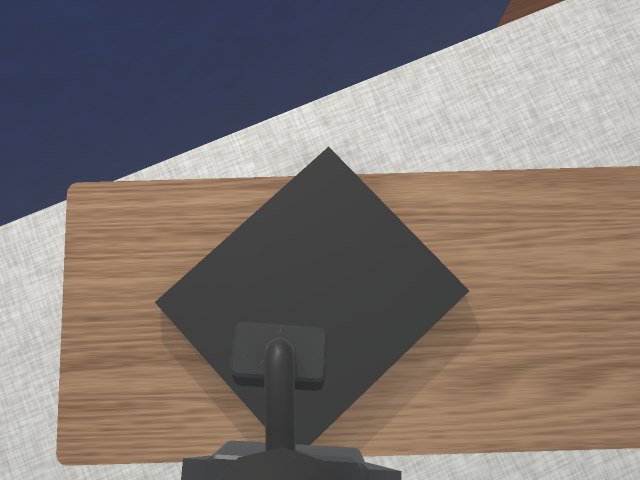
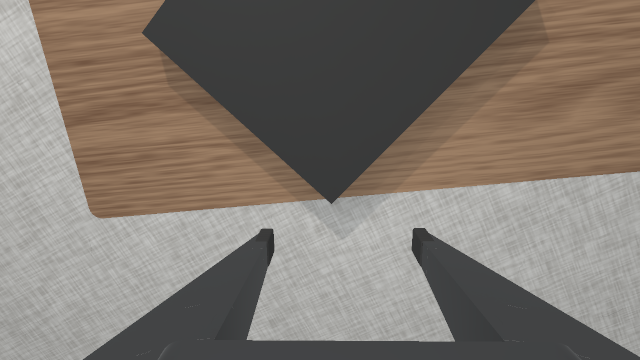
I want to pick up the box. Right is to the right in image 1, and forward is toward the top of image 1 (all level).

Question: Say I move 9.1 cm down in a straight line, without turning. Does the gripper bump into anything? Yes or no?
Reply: No
